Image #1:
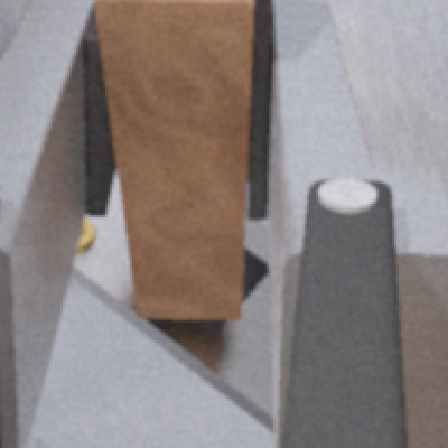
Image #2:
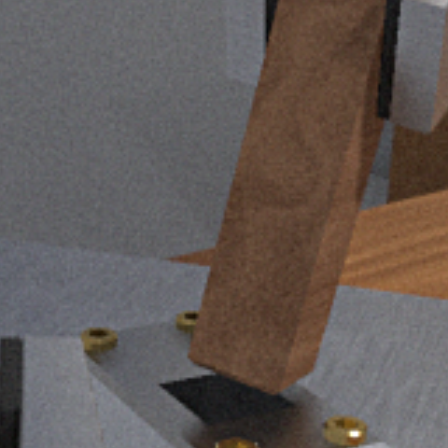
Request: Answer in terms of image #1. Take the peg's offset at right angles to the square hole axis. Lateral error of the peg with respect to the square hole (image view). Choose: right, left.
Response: Left
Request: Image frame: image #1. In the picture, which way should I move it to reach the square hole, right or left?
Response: right
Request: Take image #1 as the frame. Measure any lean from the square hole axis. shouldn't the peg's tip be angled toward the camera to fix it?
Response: yes
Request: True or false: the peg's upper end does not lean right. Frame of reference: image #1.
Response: true
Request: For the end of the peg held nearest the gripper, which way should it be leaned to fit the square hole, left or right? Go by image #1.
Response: right
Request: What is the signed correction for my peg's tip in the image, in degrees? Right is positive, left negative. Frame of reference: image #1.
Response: -6°
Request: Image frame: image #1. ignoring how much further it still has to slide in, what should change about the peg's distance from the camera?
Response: make it farther
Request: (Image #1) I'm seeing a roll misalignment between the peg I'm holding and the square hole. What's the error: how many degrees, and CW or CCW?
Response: 36° CCW
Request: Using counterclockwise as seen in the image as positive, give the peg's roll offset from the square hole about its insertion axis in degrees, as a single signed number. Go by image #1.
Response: 36
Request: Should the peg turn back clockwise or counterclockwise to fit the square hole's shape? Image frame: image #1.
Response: clockwise
